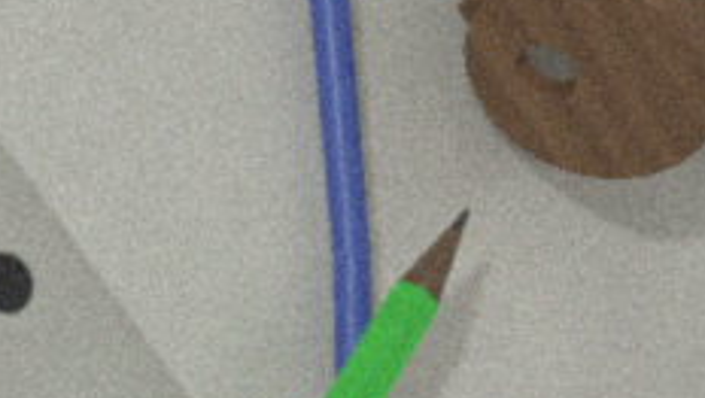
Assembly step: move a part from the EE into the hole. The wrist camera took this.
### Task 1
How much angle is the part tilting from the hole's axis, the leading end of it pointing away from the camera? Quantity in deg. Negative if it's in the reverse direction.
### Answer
-5

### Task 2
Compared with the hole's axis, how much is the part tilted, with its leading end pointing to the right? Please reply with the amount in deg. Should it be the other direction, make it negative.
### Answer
1

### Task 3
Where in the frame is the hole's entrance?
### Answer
[545, 72]

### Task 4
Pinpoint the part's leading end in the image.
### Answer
[467, 210]

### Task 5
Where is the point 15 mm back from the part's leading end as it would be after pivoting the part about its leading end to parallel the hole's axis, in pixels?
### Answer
[412, 304]

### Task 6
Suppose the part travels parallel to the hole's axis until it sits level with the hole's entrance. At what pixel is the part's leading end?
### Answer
[548, 71]

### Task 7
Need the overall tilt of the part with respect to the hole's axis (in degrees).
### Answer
5°
